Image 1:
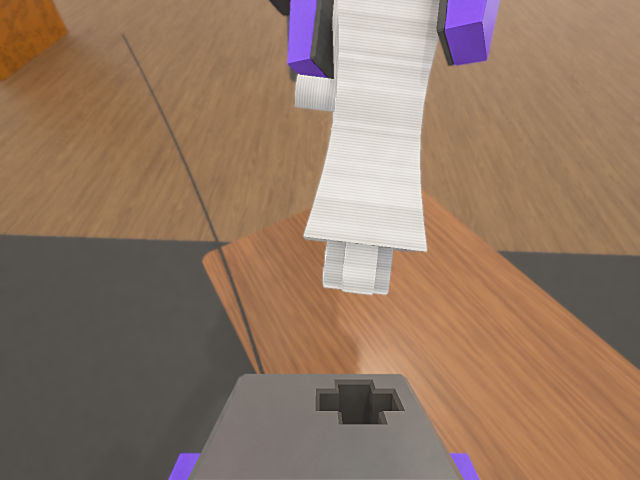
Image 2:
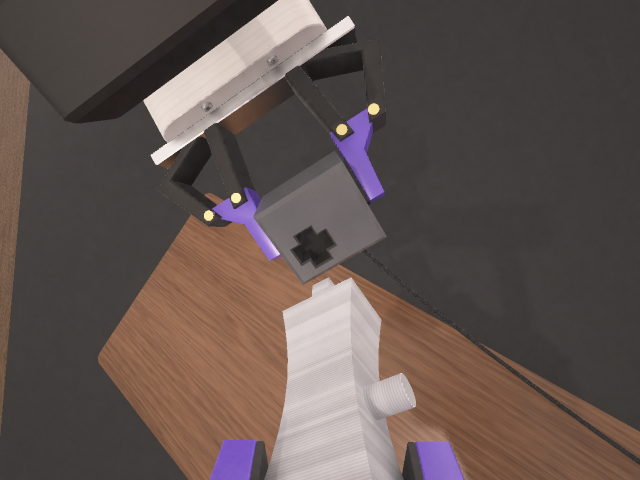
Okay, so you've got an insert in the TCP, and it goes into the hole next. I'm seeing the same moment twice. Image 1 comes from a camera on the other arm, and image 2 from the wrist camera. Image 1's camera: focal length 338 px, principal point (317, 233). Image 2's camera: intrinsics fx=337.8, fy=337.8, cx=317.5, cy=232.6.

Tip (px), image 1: (353, 289)
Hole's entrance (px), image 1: (357, 398)
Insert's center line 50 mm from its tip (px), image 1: (377, 82)
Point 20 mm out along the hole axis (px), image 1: (358, 300)
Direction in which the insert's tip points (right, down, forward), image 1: [-0.12, 0.99, -0.05]
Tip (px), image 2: (331, 295)
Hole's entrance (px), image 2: (313, 247)
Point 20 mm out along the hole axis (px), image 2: (315, 270)
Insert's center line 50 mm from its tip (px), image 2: (335, 436)
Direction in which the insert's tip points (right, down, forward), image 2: [0.02, -0.48, 0.88]
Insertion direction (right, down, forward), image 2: [-0.04, -0.35, 0.94]
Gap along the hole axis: 20.0 mm
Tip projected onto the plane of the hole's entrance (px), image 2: (328, 269)
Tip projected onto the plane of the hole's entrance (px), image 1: (353, 373)
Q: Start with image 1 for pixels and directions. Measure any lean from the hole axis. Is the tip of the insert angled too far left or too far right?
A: Too far left
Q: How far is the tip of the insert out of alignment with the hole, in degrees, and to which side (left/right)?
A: 6 degrees, left
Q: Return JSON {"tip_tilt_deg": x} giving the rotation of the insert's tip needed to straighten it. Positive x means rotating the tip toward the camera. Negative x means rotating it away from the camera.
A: {"tip_tilt_deg": -6}
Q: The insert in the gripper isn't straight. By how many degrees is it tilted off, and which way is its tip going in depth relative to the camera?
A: 6°, tip toward the camera
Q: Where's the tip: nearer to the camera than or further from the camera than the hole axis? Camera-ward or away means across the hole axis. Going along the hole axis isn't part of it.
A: Further
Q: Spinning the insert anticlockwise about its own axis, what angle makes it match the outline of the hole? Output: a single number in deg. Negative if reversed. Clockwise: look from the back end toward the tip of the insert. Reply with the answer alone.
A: -1
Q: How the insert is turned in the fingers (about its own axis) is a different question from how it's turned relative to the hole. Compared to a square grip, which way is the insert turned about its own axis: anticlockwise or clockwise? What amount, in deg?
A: Anticlockwise, 31 degrees
